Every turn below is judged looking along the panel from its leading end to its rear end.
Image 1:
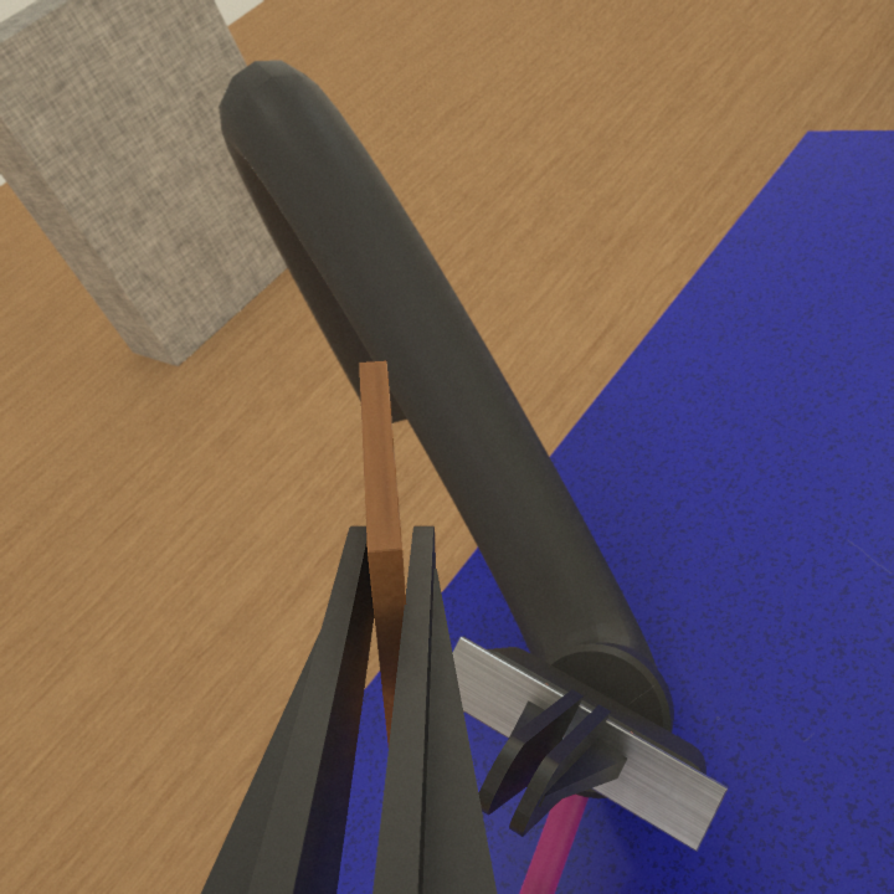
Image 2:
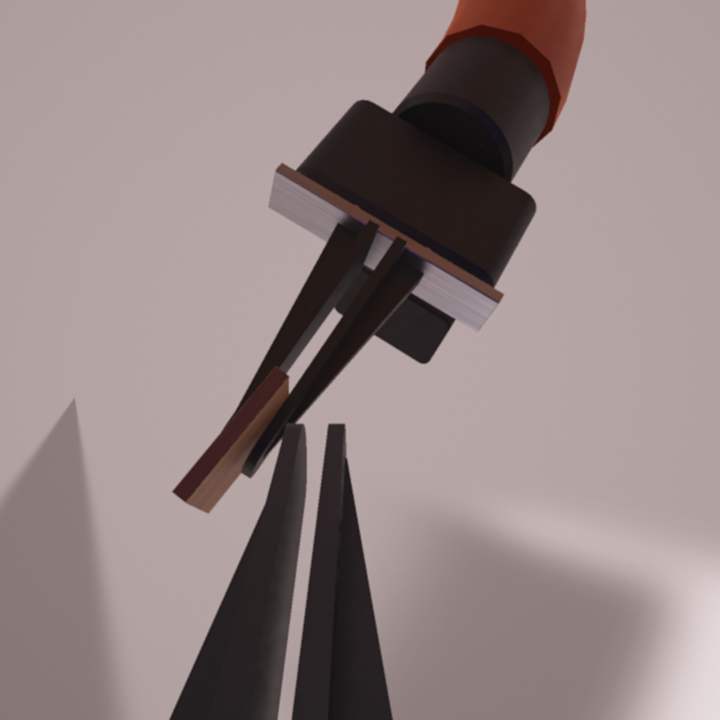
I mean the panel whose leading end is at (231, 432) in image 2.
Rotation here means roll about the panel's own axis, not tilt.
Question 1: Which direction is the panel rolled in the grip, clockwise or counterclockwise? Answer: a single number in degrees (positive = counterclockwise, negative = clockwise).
-6.3

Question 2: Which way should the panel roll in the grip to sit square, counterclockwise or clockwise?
Counterclockwise
